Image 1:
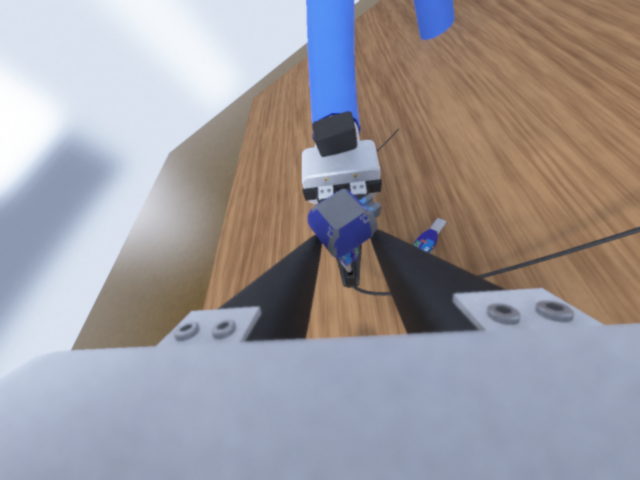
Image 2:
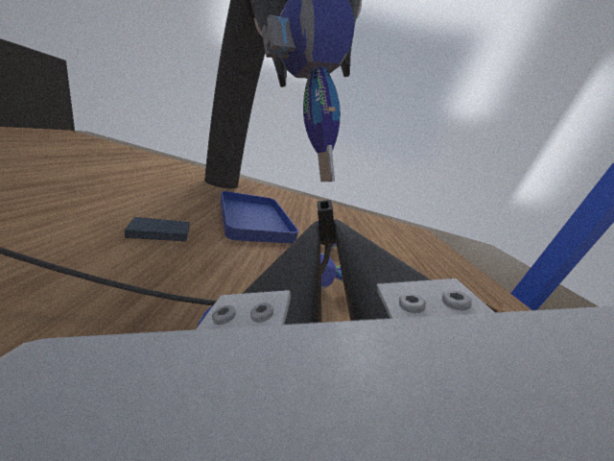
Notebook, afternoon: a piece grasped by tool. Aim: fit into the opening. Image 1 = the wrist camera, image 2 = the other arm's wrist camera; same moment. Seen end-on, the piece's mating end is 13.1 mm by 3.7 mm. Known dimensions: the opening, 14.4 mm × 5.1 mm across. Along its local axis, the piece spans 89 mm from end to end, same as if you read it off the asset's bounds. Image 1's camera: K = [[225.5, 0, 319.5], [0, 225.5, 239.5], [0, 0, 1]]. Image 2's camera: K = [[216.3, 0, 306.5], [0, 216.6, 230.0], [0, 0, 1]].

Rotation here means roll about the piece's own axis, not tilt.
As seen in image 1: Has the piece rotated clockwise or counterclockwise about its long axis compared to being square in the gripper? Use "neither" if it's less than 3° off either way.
Counterclockwise

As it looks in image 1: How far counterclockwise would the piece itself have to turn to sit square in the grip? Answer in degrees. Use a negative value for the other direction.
-31

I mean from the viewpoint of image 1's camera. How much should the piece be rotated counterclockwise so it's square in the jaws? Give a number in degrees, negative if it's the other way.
-31
